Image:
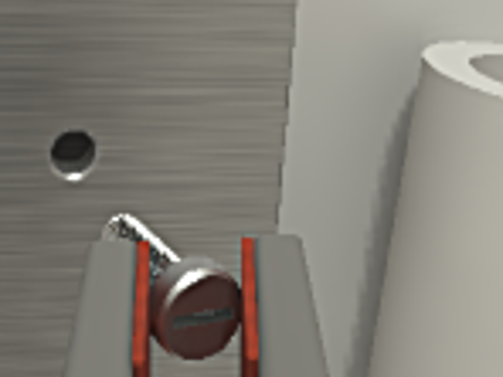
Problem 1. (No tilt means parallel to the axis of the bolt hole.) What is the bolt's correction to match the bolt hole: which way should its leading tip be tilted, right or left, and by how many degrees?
Right, 13 degrees
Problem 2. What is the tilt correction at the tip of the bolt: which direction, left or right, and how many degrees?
Right, 13°
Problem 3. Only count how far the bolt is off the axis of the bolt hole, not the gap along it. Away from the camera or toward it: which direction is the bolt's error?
Toward the camera.
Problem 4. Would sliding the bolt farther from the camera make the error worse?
No
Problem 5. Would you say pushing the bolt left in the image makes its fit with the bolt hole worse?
No
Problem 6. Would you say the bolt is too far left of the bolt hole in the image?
No
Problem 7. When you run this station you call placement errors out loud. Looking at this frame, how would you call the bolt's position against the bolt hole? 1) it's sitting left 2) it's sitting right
2
